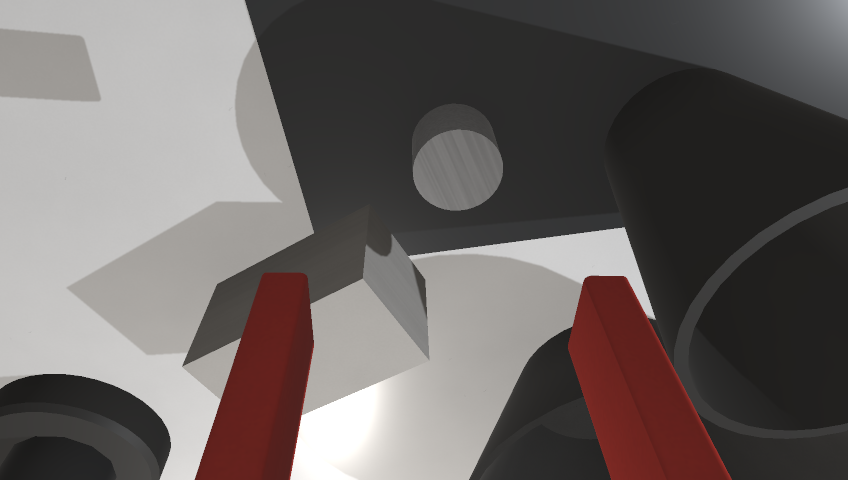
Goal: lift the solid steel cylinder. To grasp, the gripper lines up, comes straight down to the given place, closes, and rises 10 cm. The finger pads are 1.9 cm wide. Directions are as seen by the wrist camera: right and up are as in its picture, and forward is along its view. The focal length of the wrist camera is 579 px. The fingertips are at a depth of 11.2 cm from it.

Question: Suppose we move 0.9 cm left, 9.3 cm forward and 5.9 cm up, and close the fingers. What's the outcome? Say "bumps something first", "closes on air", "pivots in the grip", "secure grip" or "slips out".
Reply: bumps something first

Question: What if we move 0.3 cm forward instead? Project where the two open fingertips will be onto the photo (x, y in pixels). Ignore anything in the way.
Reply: [314, 309] and [570, 311]

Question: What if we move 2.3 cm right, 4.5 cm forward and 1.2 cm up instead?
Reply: [428, 247] and [614, 249]

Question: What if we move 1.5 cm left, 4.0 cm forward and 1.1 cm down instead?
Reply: [283, 334] and [478, 335]

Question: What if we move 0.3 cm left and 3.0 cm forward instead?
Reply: [323, 296] and [532, 298]

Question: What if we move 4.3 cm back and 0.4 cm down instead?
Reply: [240, 395] and [666, 395]

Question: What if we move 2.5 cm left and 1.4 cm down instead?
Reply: [182, 383] and [448, 383]

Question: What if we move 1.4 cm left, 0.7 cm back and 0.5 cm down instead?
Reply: [227, 343] and [510, 345]
